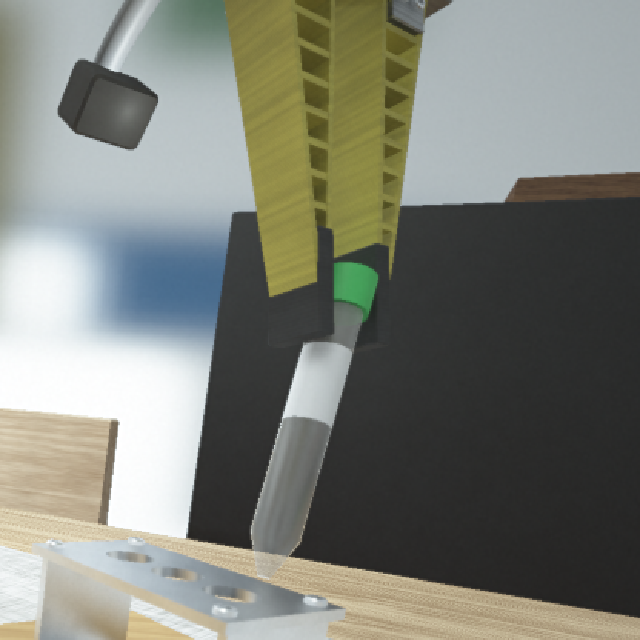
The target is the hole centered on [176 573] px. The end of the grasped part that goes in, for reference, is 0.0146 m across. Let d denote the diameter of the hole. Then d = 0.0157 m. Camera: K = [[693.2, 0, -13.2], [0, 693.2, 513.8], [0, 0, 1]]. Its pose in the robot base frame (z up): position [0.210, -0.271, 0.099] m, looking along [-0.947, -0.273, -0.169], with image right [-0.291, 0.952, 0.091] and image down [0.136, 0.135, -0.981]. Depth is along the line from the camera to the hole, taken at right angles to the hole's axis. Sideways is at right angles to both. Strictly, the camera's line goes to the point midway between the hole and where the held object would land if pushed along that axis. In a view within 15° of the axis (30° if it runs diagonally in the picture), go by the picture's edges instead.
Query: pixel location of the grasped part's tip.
(263, 577)
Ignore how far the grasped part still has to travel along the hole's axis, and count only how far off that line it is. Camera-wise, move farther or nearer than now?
Nearer
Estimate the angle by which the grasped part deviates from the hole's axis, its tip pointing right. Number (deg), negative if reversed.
-7
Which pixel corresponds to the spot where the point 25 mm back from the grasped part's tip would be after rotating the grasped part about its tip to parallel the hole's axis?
(276, 496)
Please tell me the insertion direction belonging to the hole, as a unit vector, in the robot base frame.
[0.00, 0.00, -1.00]
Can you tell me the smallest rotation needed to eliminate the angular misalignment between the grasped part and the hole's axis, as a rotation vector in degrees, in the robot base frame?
[8, 18, 0]
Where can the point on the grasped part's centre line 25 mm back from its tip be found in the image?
(285, 500)
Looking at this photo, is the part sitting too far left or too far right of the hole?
It's sitting too far right.
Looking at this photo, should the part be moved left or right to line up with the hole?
It should be moved left.
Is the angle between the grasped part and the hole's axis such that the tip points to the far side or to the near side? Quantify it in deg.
18° to the near side
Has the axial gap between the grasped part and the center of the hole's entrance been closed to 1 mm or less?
Yes
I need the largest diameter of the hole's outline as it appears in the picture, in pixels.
53
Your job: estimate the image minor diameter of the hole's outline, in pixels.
11
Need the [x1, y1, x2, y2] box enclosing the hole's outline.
[150, 566, 203, 580]
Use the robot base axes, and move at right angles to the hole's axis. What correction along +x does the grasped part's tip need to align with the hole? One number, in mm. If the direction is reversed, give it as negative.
10.3
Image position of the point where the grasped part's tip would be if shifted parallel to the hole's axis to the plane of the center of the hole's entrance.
(263, 579)
